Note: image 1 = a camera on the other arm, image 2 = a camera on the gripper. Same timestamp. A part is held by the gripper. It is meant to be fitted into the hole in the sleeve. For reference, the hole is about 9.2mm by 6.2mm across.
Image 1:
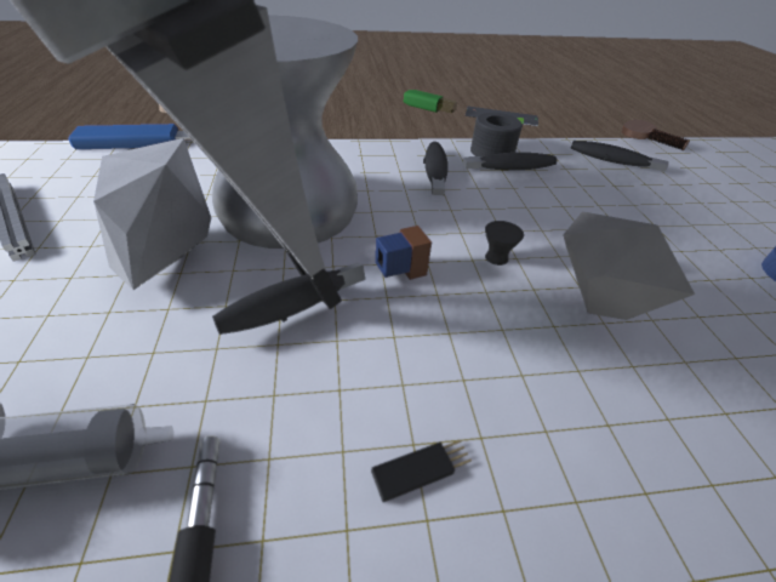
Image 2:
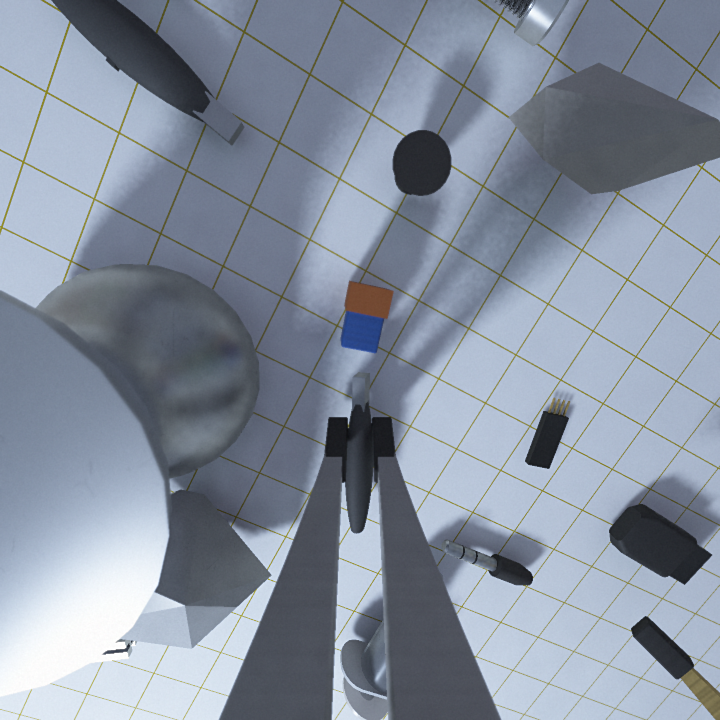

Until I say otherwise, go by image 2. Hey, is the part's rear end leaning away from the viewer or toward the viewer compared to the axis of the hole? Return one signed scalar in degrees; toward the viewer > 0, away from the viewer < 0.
0.0

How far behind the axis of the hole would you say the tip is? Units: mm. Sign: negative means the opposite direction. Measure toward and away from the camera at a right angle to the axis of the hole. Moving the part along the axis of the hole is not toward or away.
2.1

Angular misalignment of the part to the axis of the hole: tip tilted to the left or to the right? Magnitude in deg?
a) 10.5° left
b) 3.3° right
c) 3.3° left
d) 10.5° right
a

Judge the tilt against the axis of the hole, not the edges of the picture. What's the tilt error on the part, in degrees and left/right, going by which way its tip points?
10.5° left

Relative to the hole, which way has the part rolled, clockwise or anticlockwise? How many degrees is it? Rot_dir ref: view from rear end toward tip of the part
anticlockwise, 20.3°
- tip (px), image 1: (361, 270)
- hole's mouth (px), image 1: (380, 258)
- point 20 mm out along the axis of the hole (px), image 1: (343, 267)
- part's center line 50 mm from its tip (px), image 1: (264, 307)
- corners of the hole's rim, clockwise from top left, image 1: (378, 247), (383, 254), (382, 268), (377, 261)
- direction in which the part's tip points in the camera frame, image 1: [0.82, -0.34, 0.45]
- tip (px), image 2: (361, 374)
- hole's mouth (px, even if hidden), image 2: (357, 346)
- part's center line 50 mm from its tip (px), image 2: (358, 484)
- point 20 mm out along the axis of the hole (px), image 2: (347, 393)
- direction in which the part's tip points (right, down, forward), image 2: [0.02, -0.98, -0.21]
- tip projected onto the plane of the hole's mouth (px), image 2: (367, 347)
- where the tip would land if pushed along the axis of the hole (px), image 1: (383, 265)

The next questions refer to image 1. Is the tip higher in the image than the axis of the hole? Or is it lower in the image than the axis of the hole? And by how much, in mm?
lower, 4.0 mm

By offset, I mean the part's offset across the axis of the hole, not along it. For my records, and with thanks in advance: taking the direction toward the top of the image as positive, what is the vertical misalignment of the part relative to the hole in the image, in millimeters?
-4.0 mm
